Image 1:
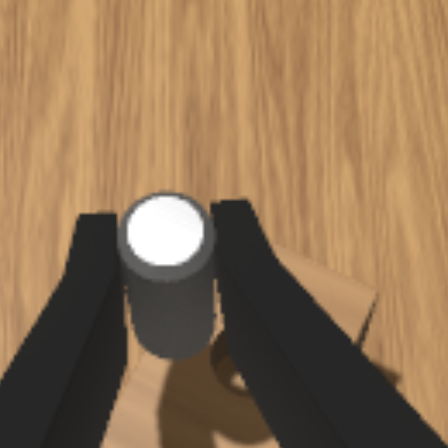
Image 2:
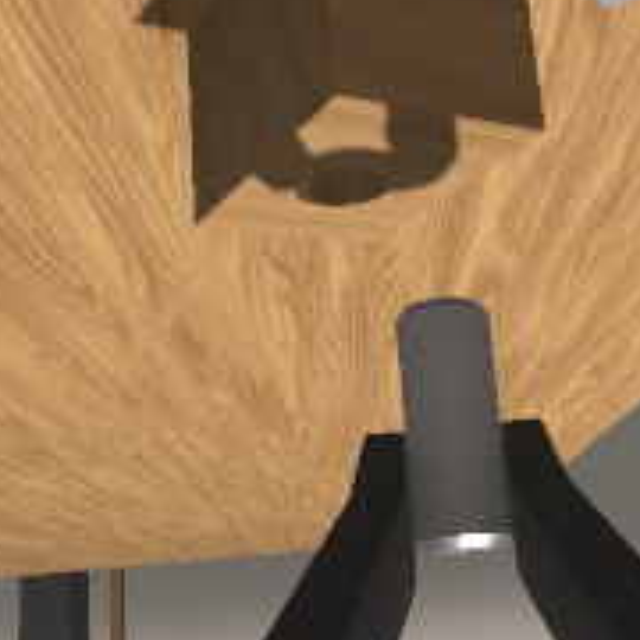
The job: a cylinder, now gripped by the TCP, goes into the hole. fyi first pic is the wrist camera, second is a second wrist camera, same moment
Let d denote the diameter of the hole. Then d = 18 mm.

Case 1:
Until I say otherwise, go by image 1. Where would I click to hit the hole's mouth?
[251, 357]

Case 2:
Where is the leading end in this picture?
[174, 322]

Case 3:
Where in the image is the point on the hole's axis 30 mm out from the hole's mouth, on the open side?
[254, 306]

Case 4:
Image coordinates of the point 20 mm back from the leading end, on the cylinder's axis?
[170, 284]

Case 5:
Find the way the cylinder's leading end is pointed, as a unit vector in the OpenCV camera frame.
[0.06, 0.55, 0.83]

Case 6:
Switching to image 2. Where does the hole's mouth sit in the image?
[342, 188]

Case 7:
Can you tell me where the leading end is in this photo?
[440, 307]

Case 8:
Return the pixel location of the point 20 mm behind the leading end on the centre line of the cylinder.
[451, 416]

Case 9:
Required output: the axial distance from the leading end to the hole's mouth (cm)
2.46 cm

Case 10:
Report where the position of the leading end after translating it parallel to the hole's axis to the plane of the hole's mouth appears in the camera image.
[428, 180]

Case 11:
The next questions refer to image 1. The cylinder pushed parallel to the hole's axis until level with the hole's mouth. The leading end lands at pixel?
[178, 363]

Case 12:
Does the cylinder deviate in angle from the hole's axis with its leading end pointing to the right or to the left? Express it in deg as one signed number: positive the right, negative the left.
0

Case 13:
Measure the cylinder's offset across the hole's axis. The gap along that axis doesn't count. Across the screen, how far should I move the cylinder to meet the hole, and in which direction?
16.0 mm to the right

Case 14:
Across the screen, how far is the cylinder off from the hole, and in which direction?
16.0 mm to the left
